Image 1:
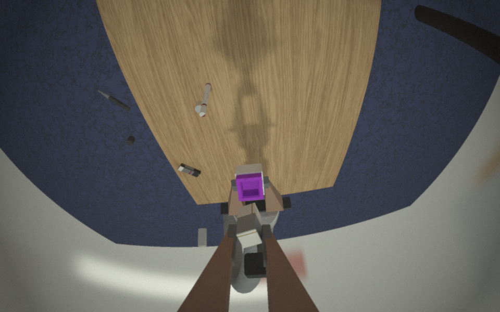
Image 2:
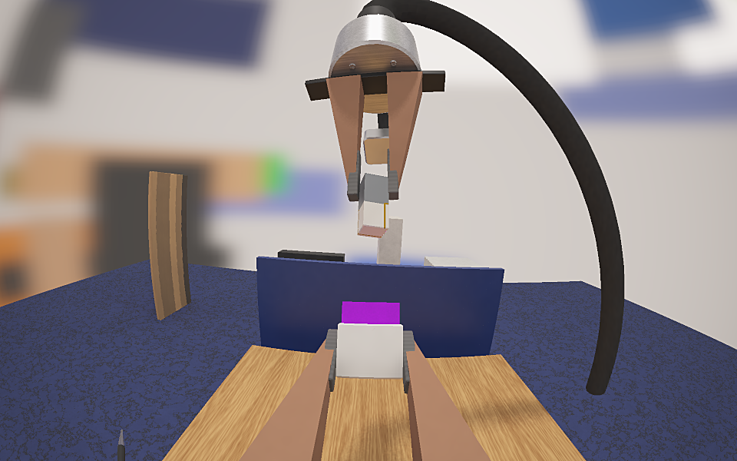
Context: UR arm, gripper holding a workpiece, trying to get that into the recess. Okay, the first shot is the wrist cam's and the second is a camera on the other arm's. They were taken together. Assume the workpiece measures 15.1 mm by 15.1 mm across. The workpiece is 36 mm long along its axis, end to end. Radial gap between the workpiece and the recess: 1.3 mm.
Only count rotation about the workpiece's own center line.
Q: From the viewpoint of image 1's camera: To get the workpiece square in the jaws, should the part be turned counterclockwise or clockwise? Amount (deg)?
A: Clockwise, 22.2 degrees
